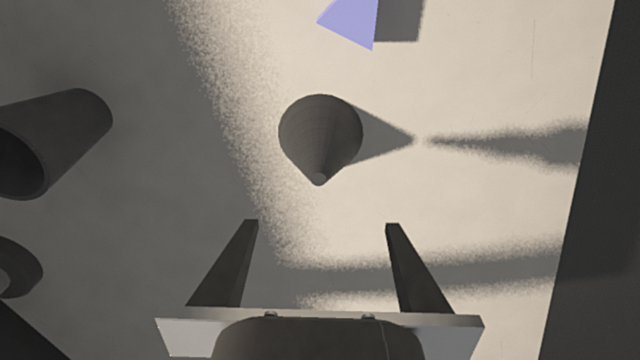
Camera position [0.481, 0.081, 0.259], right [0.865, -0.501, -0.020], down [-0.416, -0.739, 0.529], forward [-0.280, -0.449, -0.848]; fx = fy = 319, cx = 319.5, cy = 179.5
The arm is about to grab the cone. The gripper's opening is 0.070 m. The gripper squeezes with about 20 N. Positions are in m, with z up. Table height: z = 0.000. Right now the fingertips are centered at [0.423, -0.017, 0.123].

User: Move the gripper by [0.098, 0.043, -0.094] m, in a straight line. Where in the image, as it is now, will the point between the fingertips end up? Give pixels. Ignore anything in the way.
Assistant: [421, 30]

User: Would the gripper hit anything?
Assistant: Yes
